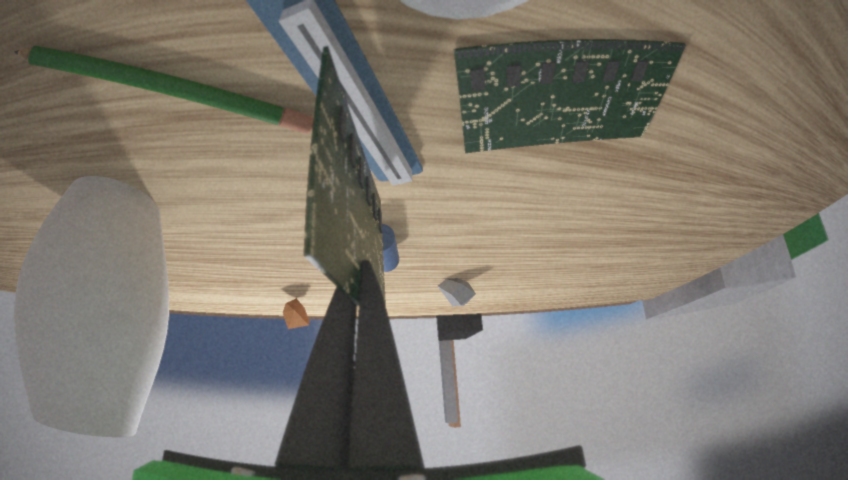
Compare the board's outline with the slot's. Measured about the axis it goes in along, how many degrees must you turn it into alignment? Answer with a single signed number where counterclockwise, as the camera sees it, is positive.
+11.7 degrees

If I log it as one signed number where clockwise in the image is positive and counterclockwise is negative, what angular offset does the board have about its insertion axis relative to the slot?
11.7°

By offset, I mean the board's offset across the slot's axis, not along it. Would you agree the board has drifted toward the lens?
No

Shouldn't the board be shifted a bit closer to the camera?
Yes

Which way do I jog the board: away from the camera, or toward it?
toward
